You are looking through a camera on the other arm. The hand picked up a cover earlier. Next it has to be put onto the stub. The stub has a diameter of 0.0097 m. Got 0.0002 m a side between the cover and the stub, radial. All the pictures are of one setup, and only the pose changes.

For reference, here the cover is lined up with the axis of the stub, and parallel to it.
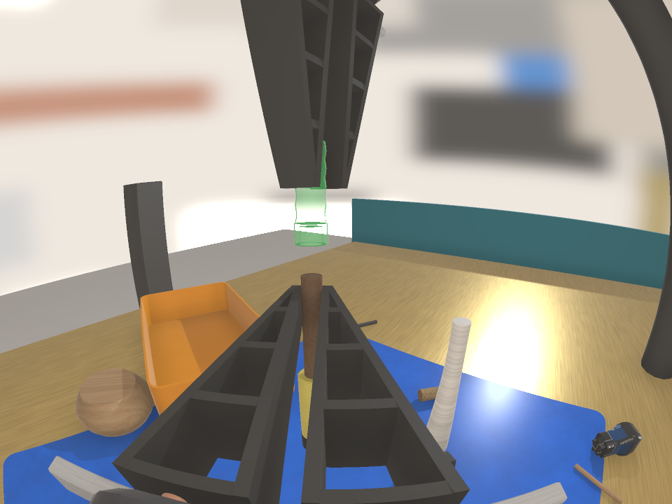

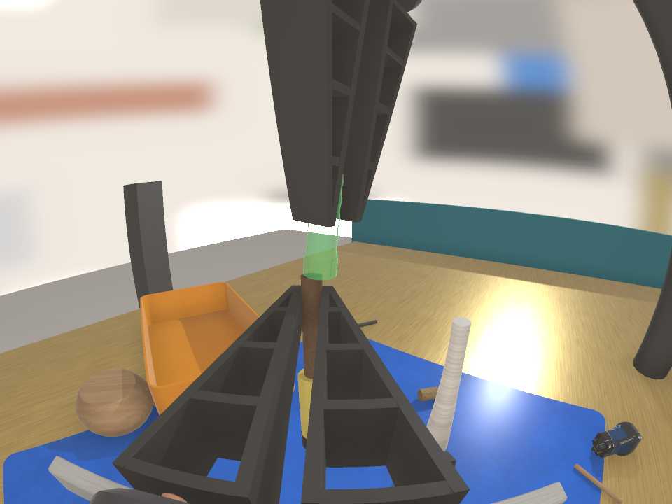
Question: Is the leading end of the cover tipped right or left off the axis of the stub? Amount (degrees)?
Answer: left, 4°

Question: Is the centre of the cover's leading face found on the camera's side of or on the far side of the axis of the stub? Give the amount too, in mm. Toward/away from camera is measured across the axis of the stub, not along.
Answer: camera's side, 3 mm

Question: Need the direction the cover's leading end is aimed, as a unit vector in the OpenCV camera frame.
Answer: [-0.08, 0.96, 0.26]

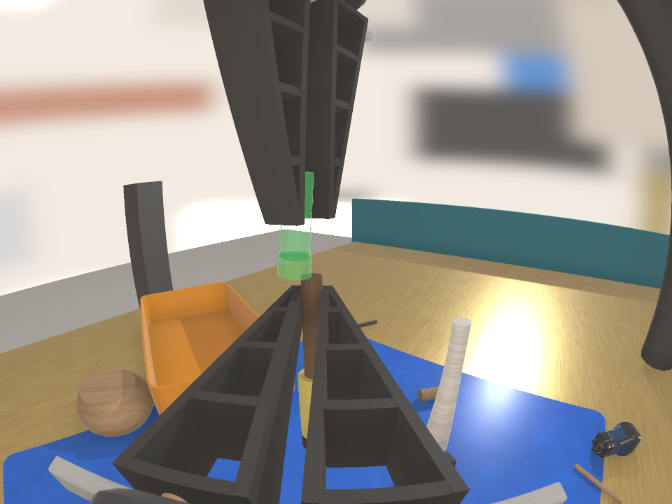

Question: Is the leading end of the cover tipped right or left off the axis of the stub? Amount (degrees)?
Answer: left, 3°

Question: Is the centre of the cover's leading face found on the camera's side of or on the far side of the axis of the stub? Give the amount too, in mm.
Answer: camera's side, 3 mm

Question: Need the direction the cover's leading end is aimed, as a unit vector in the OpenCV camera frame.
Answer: [-0.06, 0.98, 0.20]

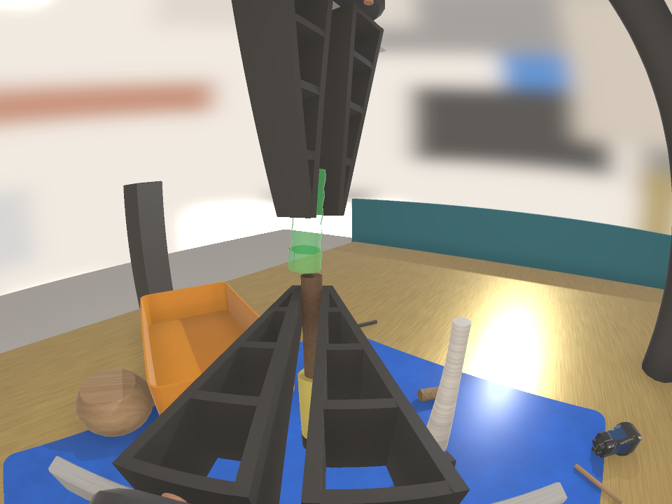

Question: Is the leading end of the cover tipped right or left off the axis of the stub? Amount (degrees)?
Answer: left, 4°

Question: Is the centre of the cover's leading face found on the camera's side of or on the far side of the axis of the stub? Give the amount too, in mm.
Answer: far side, 2 mm

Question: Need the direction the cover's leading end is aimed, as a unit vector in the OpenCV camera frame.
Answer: [-0.08, 0.97, 0.24]

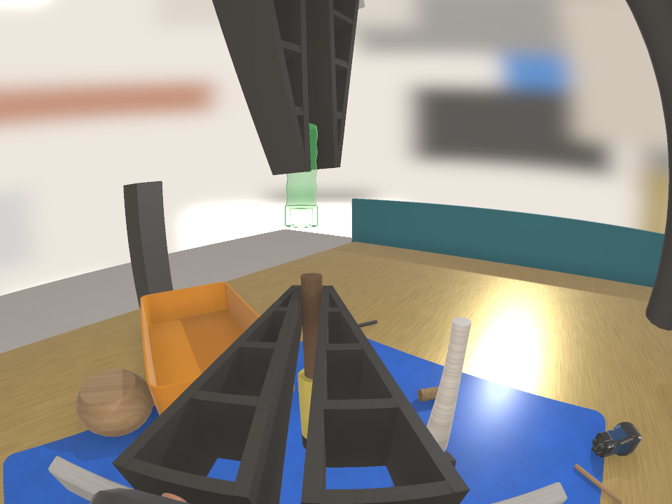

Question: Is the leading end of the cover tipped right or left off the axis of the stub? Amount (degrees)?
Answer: left, 1°

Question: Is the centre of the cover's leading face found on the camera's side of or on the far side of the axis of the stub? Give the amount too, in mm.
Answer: far side, 3 mm

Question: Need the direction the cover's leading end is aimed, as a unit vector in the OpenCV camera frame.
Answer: [-0.01, 0.98, 0.18]

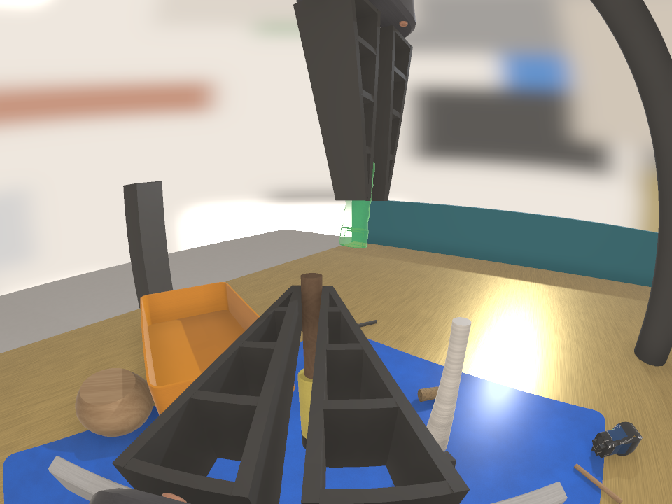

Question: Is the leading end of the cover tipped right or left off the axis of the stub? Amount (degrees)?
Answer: left, 7°

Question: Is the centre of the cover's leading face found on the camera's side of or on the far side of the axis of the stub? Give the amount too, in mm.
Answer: far side, 28 mm

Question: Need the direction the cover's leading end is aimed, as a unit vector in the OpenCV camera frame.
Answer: [-0.11, 0.98, 0.15]

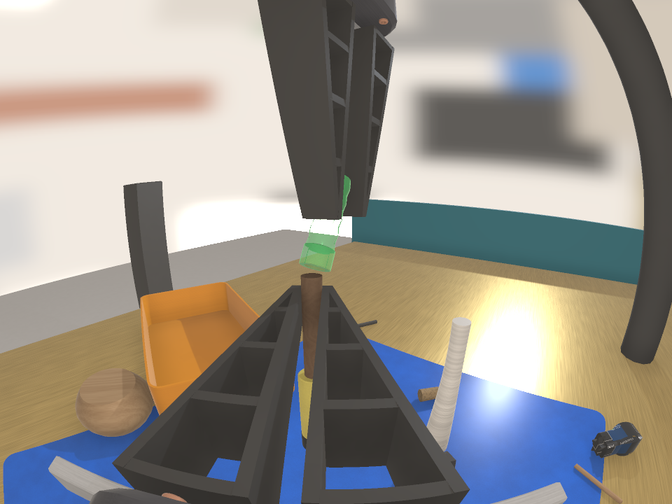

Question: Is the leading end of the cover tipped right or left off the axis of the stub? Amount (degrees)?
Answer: left, 15°

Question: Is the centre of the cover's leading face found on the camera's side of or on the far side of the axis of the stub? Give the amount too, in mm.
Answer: far side, 2 mm

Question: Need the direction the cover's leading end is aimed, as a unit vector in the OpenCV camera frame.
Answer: [-0.24, 0.95, -0.21]

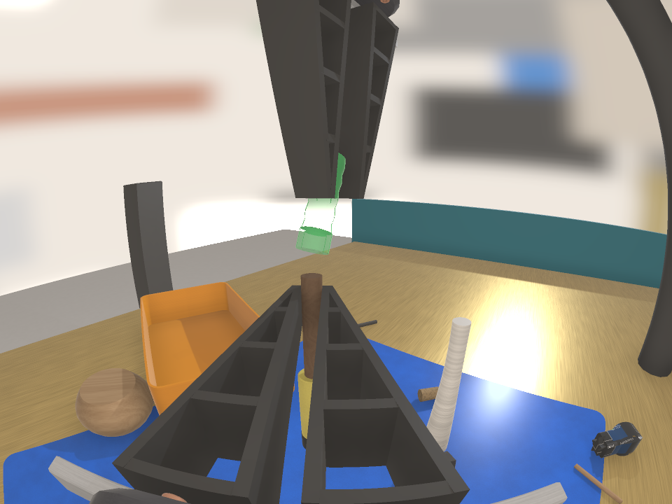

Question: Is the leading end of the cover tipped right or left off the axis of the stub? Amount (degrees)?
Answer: left, 12°

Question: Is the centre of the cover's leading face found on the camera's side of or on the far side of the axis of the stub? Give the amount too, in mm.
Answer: camera's side, 1 mm

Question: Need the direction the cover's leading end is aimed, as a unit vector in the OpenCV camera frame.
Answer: [-0.19, 0.97, -0.11]
